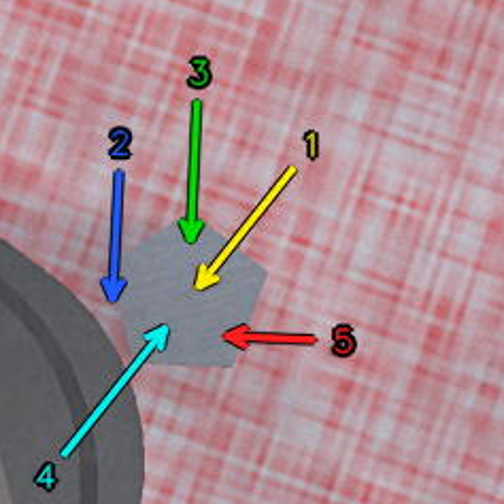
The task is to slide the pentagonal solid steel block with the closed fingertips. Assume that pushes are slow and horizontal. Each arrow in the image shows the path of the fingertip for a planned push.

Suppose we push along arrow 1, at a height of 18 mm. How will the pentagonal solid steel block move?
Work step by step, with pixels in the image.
The push goes from (292, 169) to (199, 286).
In the image, it goes mostly down.
The center of mass is at (187, 299).
The push's line passes through the center of mass.
Pushing down, through the center of mass, slides it with almost no turn.
Answer: It slides along with almost no turn.
